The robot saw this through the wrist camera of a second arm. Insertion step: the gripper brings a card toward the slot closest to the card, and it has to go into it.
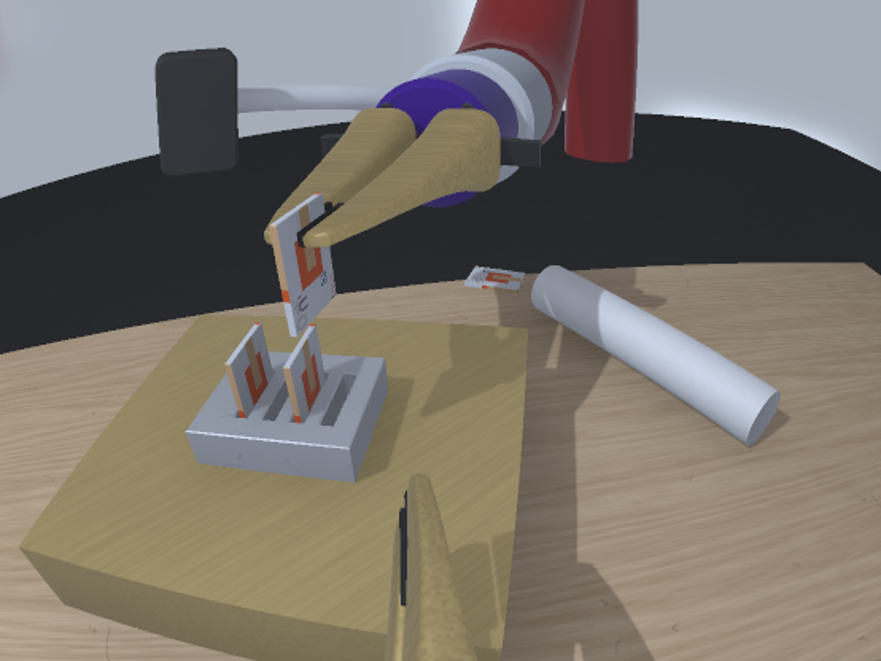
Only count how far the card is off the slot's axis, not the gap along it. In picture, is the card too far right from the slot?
No

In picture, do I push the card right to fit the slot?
Yes

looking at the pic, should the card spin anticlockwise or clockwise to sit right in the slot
anticlockwise

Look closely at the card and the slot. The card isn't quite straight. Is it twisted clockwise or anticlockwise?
clockwise
